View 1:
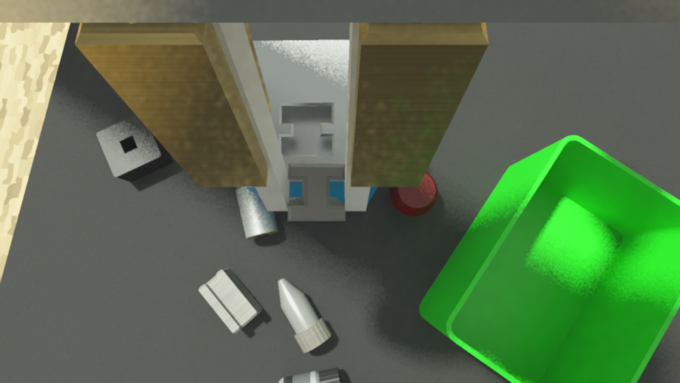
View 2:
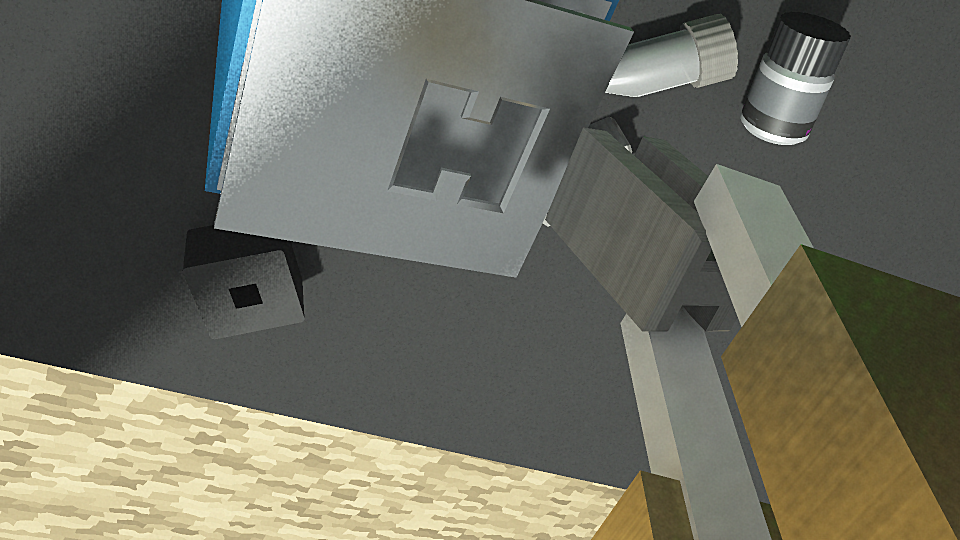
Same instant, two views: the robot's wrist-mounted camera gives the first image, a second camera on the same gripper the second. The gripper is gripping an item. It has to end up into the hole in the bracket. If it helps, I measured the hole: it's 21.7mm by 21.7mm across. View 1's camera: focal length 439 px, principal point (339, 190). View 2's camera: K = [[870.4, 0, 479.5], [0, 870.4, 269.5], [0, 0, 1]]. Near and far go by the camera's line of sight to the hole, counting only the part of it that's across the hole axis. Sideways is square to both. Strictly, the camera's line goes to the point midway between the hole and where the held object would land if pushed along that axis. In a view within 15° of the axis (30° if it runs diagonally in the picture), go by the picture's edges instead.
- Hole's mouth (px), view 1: (306, 129)
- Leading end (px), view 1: (312, 186)
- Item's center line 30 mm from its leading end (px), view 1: (316, 191)
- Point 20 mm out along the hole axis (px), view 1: (302, 114)
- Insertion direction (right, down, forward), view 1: [0.00, 0.14, 0.99]
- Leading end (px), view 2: (601, 176)
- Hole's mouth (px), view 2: (467, 150)
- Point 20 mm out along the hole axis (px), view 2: (488, 214)
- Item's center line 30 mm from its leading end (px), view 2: (694, 266)
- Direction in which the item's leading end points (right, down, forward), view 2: [-0.41, -0.57, 0.72]
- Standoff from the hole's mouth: 4 mm
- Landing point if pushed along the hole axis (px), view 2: (595, 165)
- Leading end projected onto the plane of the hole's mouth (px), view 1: (313, 188)
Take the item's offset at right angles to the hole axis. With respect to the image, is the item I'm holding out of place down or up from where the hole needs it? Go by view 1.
down
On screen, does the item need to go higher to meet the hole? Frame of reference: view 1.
Yes
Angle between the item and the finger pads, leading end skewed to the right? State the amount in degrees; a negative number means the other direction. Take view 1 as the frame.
-6
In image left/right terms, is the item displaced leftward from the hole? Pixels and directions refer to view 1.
No
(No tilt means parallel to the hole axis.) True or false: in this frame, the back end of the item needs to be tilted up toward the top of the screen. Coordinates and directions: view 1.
True
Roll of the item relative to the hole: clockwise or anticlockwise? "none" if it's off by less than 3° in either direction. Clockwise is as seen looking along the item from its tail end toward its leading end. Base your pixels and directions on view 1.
none
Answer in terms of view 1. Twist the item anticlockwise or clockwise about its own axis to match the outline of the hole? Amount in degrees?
Anticlockwise, 1°
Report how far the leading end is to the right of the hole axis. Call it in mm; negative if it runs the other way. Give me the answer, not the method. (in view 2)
+21
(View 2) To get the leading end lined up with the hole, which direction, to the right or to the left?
Left
